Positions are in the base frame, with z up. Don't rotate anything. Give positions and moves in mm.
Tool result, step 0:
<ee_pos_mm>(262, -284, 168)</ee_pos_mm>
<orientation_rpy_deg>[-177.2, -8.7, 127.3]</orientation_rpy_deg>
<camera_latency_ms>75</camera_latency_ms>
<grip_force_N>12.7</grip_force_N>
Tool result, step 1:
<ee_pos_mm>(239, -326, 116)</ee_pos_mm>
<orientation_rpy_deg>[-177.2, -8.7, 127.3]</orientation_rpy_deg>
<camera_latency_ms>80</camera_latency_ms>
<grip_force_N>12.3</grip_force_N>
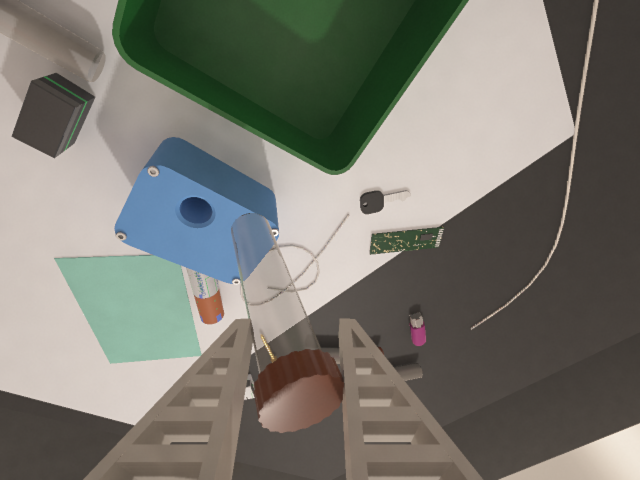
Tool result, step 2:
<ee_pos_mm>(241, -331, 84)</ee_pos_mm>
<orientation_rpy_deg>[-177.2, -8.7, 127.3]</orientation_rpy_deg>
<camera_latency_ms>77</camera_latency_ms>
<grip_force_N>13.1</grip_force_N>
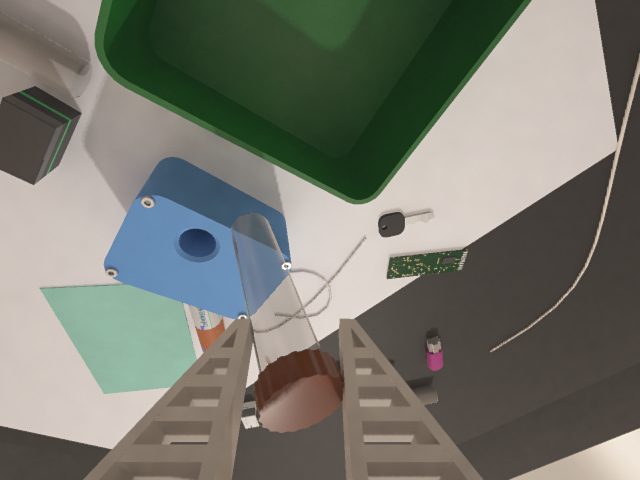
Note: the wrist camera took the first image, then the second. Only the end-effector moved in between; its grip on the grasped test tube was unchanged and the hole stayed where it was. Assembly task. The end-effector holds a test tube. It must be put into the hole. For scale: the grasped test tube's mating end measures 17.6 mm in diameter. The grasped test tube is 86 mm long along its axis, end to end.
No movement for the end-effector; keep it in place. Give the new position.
(241, -331, 84)

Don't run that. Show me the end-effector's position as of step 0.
(262, -284, 168)
